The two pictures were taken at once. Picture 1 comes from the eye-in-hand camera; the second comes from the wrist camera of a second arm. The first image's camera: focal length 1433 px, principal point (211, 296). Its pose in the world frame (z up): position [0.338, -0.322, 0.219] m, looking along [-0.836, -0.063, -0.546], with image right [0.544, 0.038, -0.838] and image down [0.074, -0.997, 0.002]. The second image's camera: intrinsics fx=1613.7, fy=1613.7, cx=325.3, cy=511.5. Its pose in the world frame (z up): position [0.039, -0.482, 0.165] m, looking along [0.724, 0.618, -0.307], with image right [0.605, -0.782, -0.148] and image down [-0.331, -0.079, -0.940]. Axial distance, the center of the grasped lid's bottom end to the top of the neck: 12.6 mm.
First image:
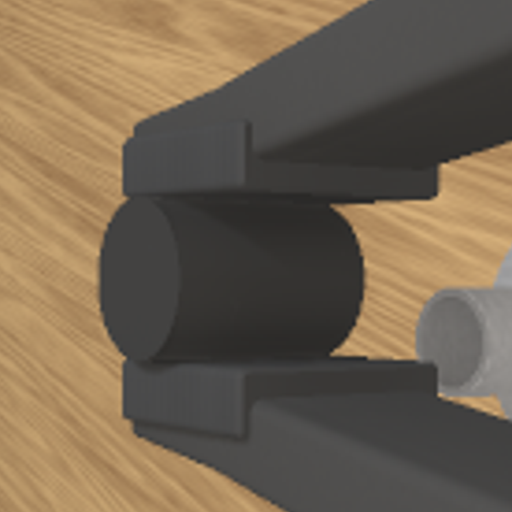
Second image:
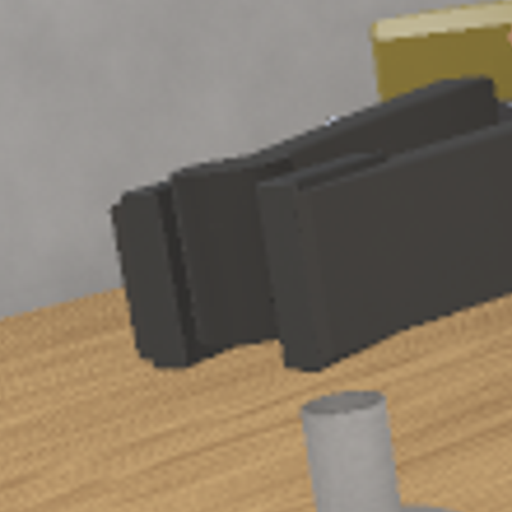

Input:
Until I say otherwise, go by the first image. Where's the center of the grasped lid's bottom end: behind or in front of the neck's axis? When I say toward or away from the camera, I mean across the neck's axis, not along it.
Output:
Behind
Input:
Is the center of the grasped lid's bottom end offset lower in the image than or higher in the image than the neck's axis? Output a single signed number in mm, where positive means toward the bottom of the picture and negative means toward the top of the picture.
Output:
-7
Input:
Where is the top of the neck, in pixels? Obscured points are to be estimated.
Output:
(450, 342)
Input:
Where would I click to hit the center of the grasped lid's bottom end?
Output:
(319, 279)
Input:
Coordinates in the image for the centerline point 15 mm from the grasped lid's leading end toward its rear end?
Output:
(207, 279)
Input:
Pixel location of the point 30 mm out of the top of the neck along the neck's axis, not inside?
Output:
(231, 347)
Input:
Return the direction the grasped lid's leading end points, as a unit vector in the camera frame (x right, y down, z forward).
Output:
[0.84, 0.00, 0.54]
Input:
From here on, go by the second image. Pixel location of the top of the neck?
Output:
(342, 401)
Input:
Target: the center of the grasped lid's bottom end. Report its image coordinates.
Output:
(258, 332)
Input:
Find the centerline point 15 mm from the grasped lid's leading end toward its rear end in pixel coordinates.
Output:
(240, 227)
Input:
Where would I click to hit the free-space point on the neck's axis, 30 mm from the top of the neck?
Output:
(311, 197)
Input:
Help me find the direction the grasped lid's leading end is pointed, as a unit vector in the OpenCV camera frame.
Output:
[0.15, 0.94, 0.31]
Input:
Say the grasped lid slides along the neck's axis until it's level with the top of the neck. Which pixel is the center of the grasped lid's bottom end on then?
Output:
(272, 416)
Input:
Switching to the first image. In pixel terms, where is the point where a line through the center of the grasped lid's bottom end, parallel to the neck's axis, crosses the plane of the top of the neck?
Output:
(404, 280)
